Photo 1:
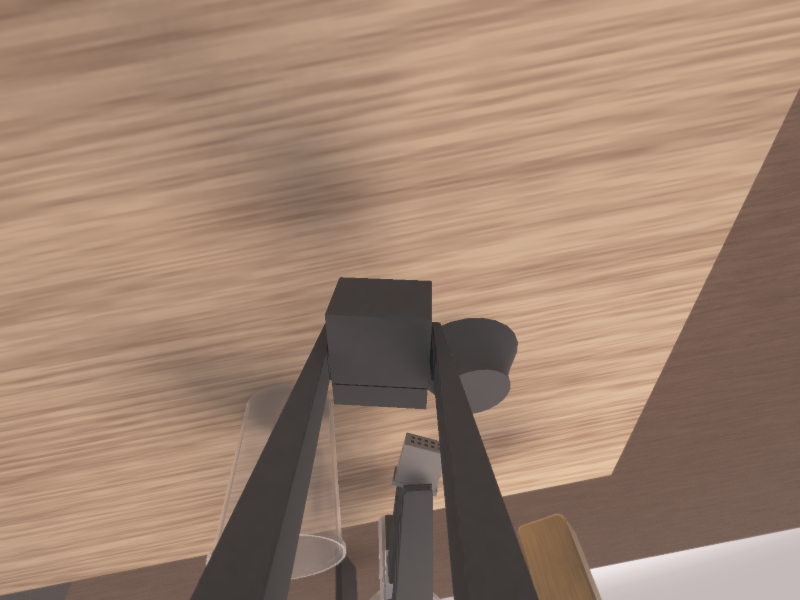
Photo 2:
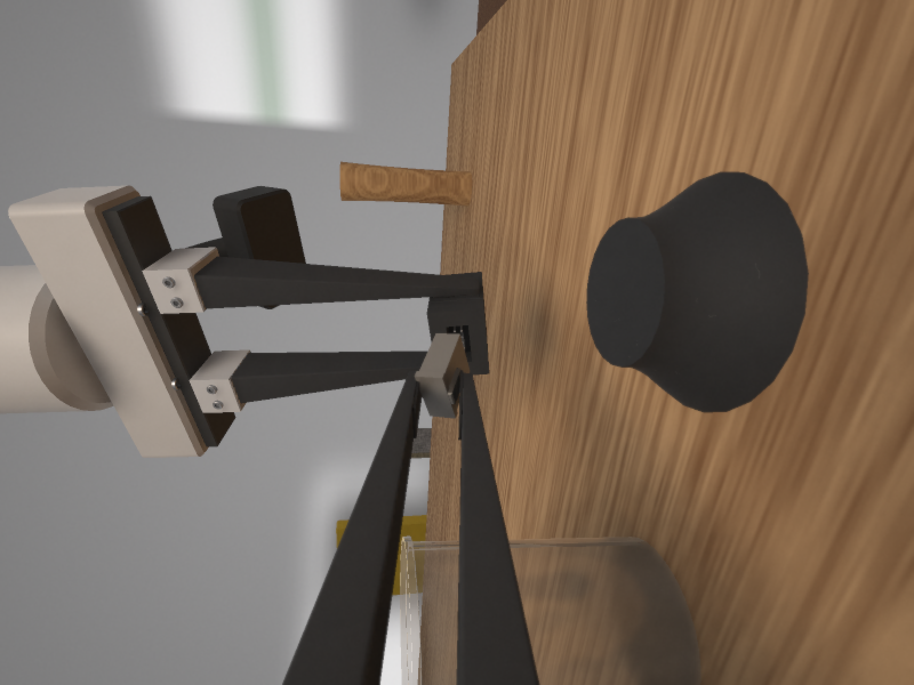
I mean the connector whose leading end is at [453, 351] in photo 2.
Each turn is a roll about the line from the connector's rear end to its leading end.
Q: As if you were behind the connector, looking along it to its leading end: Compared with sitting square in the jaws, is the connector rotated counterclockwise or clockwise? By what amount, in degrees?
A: counterclockwise, 13.5 degrees
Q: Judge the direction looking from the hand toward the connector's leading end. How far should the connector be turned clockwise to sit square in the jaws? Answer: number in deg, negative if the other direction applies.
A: 13.5
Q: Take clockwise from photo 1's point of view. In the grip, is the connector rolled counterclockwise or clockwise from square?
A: clockwise
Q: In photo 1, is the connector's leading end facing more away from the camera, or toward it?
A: toward
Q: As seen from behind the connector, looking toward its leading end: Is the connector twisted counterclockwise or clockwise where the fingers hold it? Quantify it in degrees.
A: counterclockwise, 13.5 degrees
